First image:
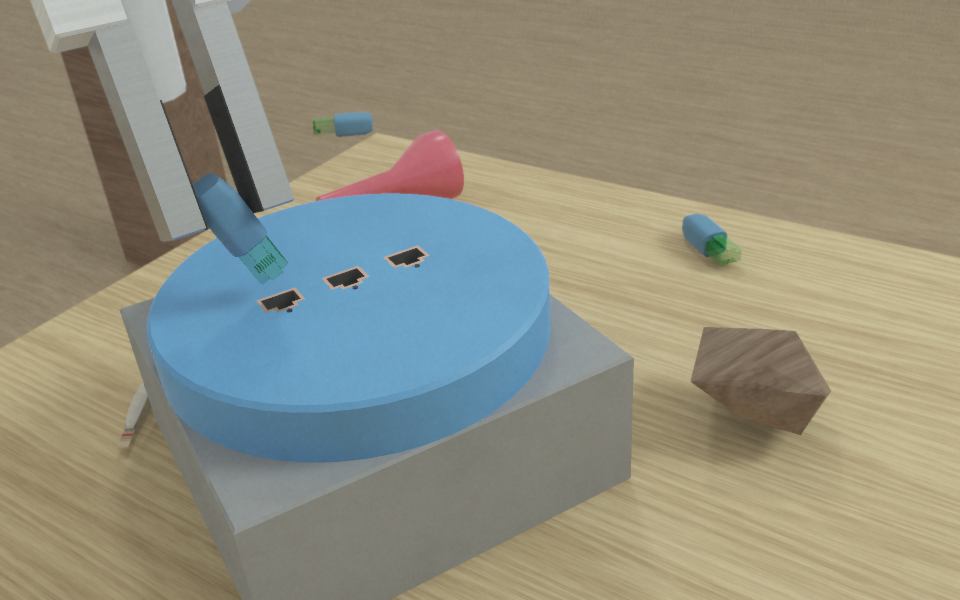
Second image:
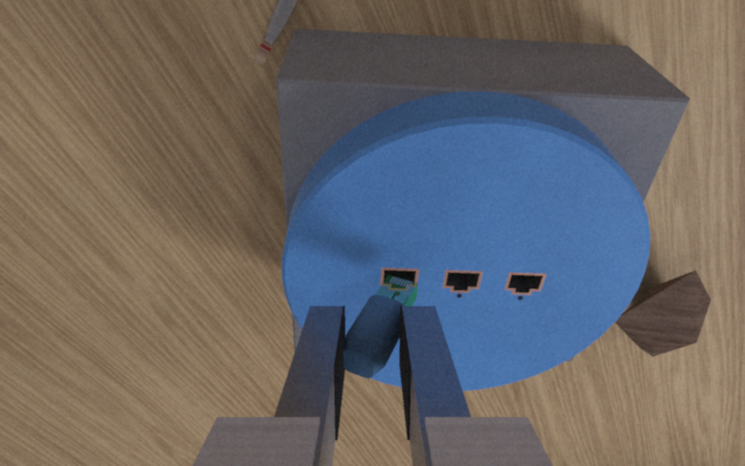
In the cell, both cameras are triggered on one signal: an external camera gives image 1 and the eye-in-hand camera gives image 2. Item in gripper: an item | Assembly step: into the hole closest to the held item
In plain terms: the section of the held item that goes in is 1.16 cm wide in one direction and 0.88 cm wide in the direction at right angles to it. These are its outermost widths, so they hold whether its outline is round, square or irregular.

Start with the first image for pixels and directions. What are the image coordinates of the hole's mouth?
(280, 300)

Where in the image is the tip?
(272, 270)

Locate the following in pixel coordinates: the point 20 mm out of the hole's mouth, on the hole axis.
(270, 250)

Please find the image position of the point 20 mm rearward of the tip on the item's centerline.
(239, 230)

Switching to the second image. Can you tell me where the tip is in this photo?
(402, 285)

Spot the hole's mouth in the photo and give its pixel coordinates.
(399, 277)

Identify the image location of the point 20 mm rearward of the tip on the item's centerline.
(382, 321)

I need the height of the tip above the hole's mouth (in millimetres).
9.4

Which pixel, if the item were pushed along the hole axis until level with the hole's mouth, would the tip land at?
(401, 268)

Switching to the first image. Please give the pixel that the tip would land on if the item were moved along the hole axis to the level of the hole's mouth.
(277, 293)

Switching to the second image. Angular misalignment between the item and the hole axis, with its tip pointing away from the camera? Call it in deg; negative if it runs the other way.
5

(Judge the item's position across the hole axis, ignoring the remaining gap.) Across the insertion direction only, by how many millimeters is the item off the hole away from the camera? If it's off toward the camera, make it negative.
-4.6 mm

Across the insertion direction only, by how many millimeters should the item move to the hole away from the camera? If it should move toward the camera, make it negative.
+4.6 mm

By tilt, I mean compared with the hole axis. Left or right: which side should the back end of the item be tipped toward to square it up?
Right

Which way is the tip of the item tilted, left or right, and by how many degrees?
Right, 23 degrees
